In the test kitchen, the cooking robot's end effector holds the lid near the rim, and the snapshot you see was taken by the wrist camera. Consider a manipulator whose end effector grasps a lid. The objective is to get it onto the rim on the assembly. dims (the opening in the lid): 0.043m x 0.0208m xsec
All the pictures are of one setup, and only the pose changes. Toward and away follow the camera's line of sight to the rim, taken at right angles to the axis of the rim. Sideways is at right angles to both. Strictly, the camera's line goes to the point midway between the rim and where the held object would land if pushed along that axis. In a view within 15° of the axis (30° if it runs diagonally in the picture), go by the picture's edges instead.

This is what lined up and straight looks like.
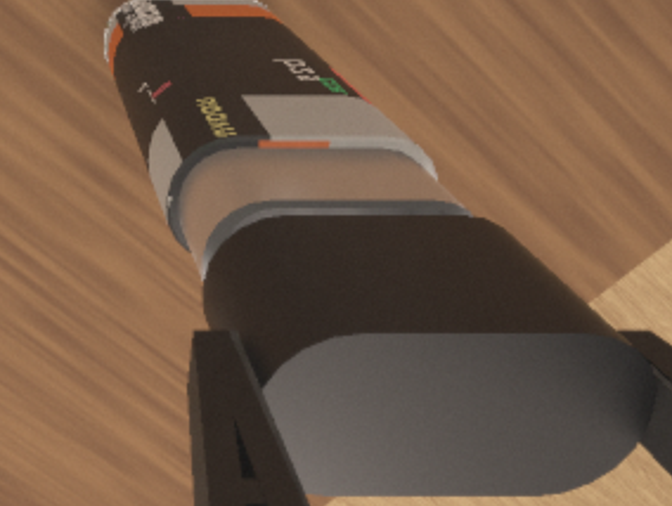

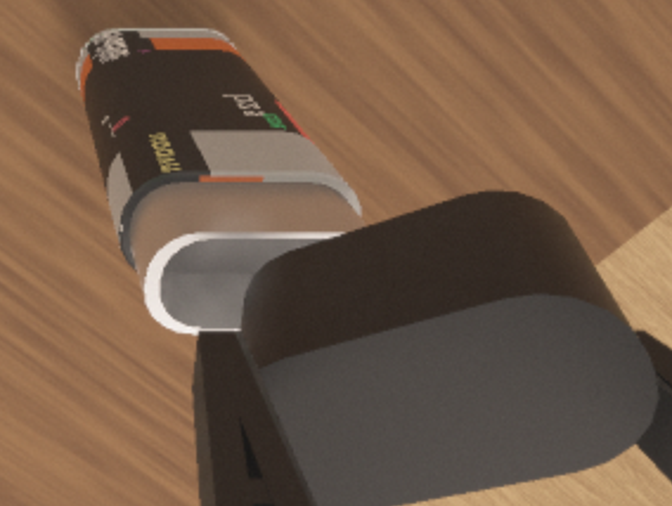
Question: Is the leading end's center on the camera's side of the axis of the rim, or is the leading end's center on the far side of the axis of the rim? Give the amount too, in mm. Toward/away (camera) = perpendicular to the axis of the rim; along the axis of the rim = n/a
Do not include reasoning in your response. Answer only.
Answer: 3.4 mm to the camera's side
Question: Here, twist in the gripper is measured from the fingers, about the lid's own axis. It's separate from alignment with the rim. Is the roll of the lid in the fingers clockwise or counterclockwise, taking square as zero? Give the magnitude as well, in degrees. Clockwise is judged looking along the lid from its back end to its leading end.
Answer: 29° counterclockwise
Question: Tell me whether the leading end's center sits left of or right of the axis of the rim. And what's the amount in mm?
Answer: 16.6 mm right

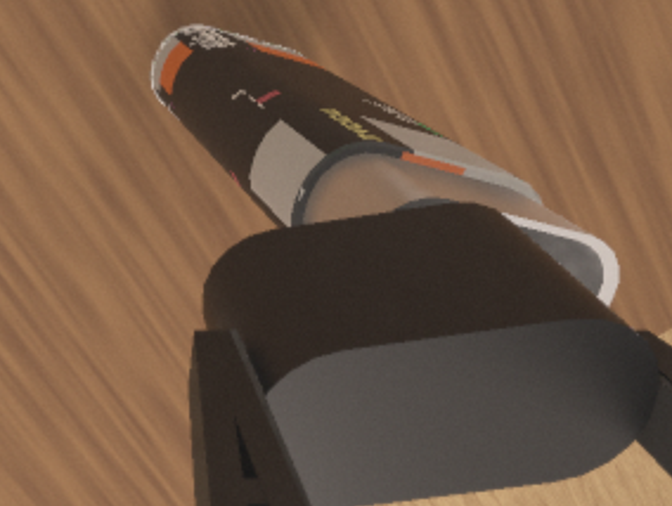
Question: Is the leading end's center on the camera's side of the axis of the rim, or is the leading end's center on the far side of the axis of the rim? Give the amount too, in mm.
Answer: 18.0 mm to the camera's side
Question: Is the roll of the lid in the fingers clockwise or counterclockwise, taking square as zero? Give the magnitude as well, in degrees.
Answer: 10° counterclockwise

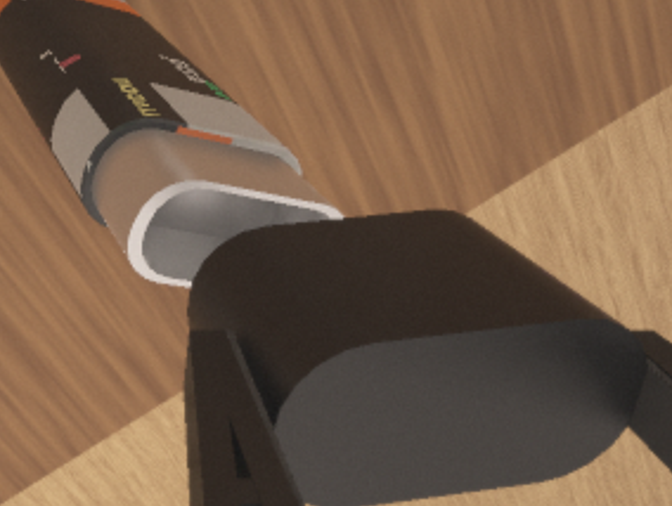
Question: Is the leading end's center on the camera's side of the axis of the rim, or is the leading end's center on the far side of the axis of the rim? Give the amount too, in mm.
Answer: 5.0 mm to the camera's side
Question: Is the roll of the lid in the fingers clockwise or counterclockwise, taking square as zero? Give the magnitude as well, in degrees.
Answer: 2° counterclockwise
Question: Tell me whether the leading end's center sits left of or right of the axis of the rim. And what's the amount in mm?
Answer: 6.6 mm right

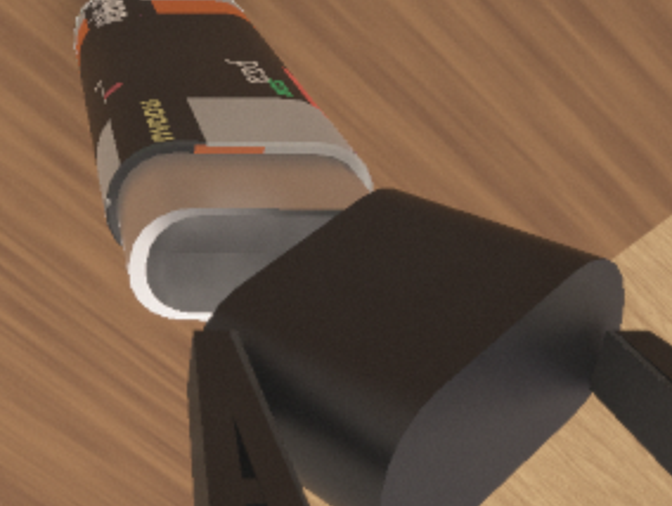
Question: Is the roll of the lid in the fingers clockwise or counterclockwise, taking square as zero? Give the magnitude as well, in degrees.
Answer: 20° counterclockwise
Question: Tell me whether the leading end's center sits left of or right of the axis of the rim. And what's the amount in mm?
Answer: 3.3 mm right

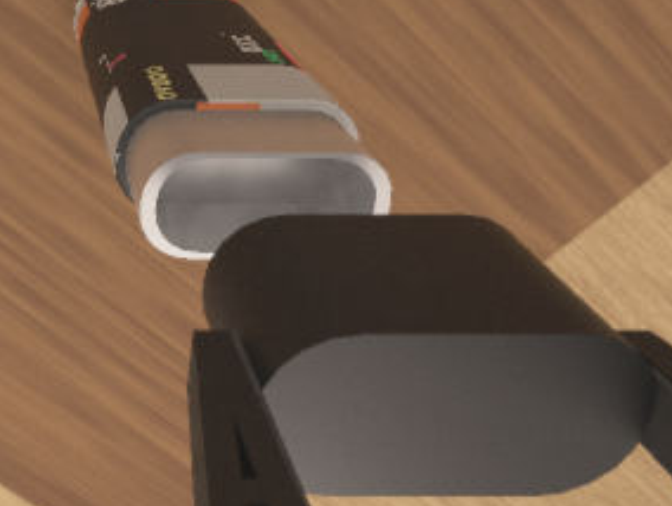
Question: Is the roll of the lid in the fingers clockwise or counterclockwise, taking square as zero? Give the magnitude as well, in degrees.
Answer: 0°
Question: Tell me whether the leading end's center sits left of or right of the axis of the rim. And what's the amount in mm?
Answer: 5.8 mm right

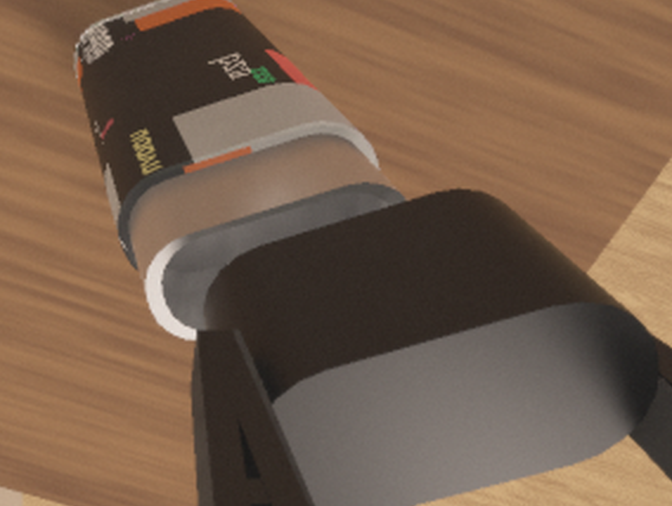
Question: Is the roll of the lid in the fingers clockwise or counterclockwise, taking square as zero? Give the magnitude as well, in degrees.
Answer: 20° counterclockwise
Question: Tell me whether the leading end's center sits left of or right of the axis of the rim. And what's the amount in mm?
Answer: 8.2 mm right

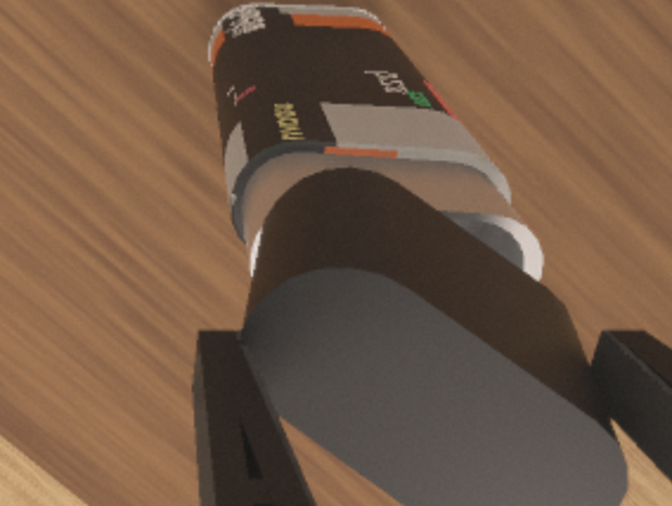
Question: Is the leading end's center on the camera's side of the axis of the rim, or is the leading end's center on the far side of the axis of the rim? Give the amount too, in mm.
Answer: 2.0 mm to the camera's side
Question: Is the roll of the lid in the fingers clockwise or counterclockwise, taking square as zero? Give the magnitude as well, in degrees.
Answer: 31° clockwise
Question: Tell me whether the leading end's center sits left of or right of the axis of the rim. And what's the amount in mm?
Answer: 1.1 mm right
